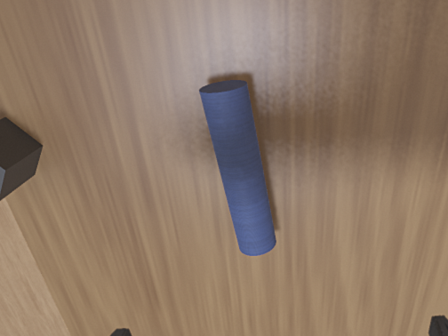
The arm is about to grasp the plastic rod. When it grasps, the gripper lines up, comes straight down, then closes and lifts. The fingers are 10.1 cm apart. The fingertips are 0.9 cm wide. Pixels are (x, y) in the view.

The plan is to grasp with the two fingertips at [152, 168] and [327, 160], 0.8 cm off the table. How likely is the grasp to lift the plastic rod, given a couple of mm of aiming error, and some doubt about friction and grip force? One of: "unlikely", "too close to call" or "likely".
likely
